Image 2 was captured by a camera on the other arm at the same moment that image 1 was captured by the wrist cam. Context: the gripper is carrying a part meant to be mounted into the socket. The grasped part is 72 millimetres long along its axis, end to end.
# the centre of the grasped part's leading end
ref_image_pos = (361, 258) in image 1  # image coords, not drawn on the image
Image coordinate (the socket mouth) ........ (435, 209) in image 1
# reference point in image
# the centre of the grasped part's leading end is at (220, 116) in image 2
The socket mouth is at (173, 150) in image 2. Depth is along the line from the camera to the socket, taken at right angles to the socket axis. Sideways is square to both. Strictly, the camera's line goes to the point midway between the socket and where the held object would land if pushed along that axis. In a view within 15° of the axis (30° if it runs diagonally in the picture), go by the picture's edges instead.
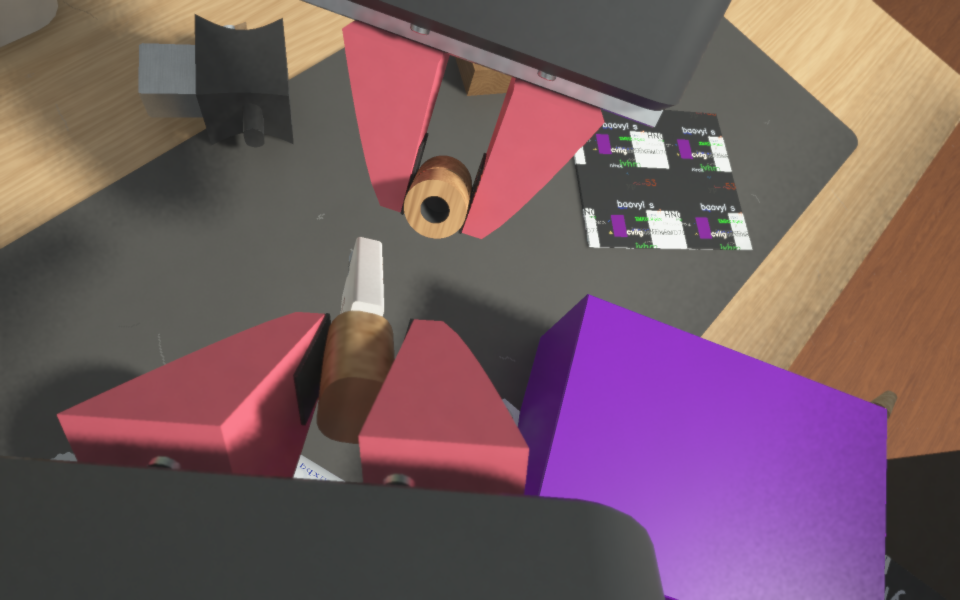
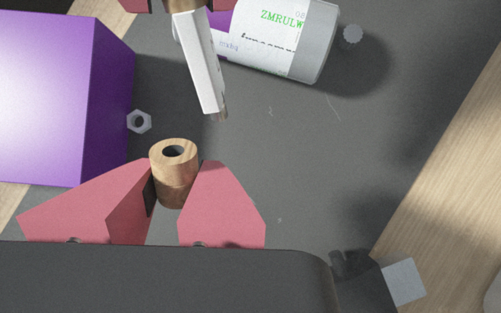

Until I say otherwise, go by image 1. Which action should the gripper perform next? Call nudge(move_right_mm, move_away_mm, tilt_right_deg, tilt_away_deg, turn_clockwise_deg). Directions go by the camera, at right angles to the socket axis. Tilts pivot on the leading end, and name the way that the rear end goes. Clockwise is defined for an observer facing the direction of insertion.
nudge(13.8, -22.3, -11, 7, 0)
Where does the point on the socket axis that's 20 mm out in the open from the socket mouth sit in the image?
(425, 238)
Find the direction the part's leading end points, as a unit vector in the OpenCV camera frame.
[-0.16, -0.48, 0.86]
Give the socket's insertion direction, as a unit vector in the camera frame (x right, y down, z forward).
[0.06, -0.51, 0.86]
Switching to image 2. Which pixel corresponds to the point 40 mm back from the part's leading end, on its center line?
(193, 23)
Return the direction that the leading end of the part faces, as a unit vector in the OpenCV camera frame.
[0.17, 0.74, 0.65]
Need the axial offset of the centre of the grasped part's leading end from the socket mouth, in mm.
4.4 mm
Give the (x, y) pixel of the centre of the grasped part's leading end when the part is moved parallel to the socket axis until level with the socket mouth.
(220, 125)
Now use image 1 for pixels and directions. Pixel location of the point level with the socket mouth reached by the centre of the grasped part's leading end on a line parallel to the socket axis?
(365, 252)
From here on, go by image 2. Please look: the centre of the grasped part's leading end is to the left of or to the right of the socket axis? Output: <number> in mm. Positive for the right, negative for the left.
20.0
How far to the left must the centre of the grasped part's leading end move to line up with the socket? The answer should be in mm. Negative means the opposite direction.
20.0
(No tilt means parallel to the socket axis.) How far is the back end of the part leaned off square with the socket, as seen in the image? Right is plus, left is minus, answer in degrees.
-12°
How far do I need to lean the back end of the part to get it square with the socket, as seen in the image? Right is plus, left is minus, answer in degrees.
12°
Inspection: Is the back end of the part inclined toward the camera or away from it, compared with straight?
The back end is inclined 3° toward the camera.
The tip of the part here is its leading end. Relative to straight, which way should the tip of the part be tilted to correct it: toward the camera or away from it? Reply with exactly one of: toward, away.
toward
